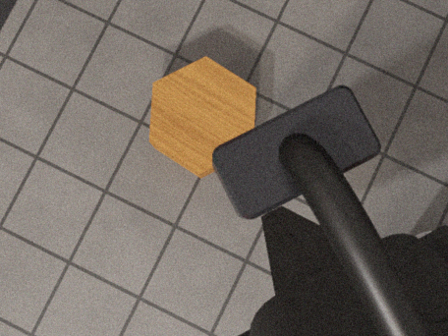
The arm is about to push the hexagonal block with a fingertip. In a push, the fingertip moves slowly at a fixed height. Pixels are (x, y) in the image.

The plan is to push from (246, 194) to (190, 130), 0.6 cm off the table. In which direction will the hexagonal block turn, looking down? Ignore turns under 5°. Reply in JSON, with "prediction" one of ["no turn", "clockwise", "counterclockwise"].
{"prediction": "clockwise"}
